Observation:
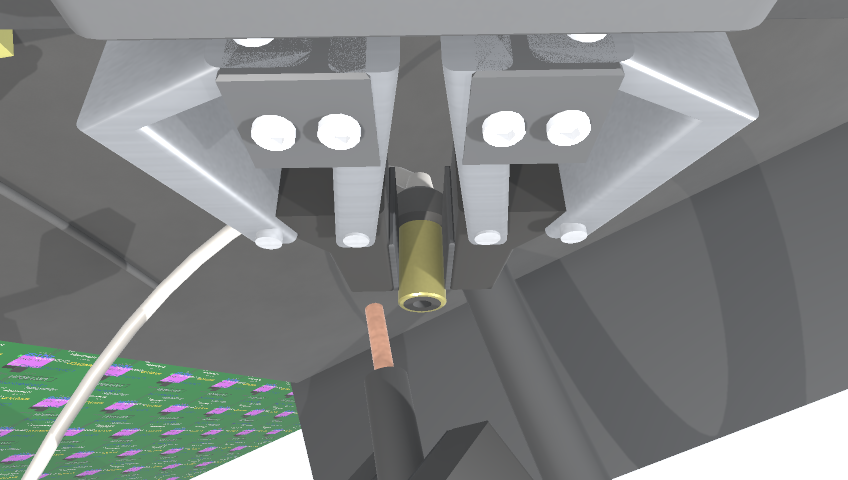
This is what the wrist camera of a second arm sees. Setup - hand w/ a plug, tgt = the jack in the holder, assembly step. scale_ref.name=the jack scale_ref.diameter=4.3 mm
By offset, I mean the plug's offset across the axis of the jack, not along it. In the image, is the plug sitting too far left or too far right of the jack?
Left
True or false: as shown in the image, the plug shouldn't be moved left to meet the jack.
True
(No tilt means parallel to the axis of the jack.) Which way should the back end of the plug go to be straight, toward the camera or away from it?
Away from the camera, by 14°.
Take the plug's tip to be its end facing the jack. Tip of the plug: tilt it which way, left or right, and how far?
10° to the right
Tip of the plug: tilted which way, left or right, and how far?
10° to the left
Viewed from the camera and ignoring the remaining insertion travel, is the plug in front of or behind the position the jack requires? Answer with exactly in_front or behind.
in_front
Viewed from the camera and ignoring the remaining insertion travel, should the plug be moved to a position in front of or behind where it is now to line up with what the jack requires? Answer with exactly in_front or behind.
behind
